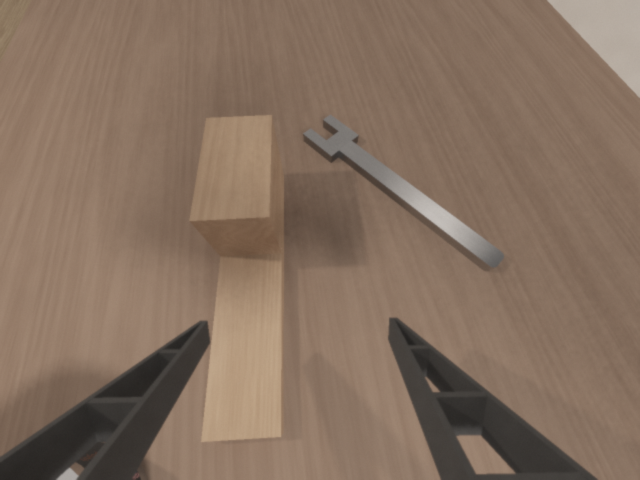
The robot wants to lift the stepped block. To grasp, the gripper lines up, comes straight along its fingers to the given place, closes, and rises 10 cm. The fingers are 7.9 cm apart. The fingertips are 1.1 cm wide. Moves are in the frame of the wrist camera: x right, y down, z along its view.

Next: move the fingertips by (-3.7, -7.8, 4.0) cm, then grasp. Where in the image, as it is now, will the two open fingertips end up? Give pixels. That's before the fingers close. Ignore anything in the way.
(172, 174) and (308, 172)

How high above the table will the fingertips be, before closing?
4.7 cm

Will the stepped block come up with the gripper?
Yes
